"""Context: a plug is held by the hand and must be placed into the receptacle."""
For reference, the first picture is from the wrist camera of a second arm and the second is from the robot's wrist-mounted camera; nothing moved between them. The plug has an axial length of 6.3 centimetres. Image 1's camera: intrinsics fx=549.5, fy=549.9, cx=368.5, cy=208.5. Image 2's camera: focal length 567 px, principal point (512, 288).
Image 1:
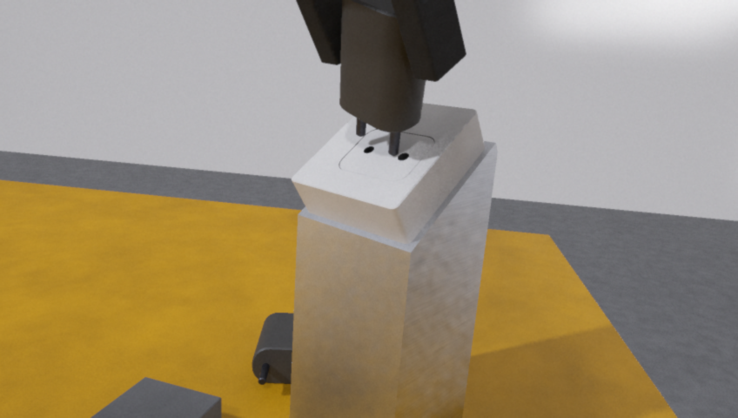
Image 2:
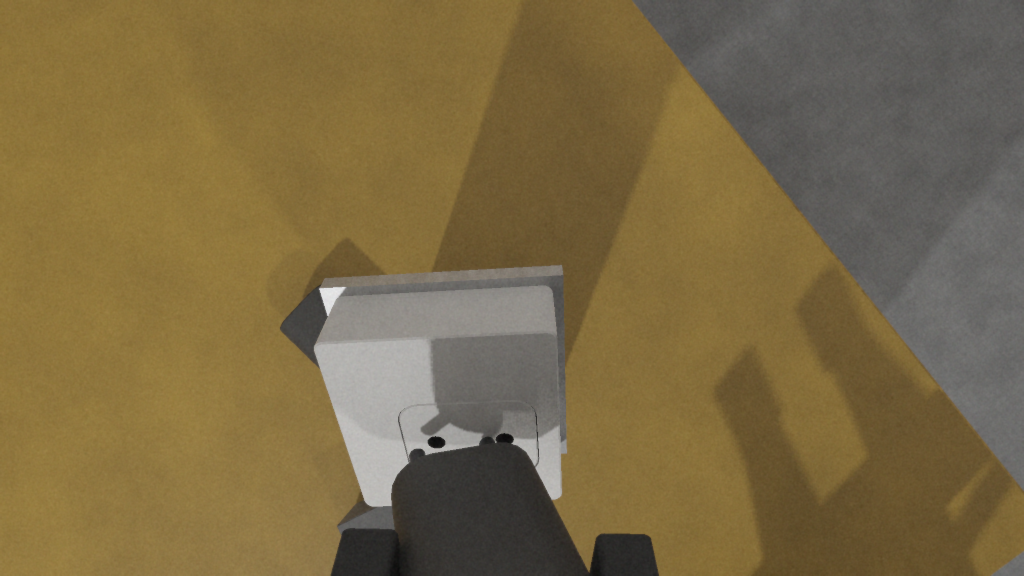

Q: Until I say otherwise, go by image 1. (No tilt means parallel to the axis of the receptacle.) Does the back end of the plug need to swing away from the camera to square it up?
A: Yes

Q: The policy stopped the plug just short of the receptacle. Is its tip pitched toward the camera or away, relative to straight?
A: Its tip is pitched away from the camera.

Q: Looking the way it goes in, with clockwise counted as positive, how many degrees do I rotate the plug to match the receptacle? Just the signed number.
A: -5.5

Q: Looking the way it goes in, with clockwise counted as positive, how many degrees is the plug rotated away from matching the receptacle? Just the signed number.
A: +5.5

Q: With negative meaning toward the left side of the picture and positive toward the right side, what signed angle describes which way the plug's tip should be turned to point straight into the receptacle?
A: +21.0°

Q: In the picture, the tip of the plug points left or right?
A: left

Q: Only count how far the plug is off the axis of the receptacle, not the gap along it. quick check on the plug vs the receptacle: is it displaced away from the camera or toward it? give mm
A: away from the camera, 4.3 mm

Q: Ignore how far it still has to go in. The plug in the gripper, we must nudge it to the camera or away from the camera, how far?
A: To the camera, 4.3 mm.

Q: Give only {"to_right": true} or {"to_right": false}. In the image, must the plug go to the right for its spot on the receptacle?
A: {"to_right": true}
